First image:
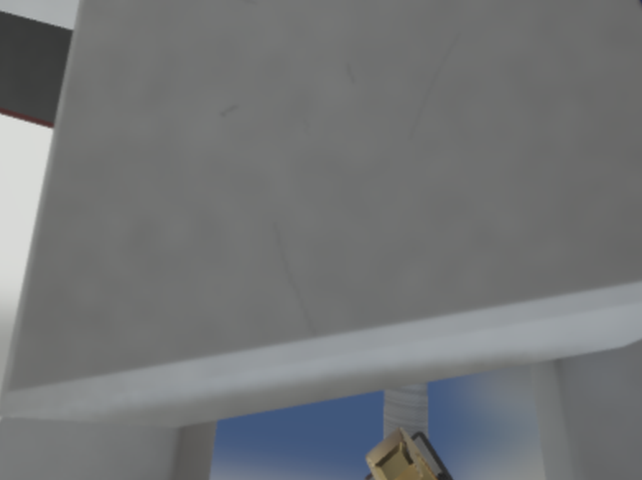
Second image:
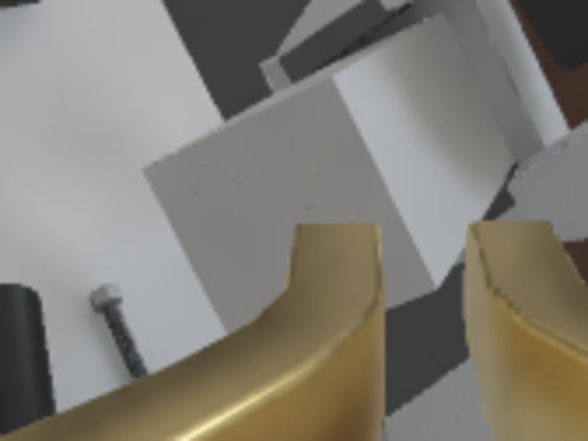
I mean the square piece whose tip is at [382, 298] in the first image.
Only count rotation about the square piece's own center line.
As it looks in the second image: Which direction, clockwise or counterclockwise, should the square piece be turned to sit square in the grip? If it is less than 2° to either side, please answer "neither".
counterclockwise
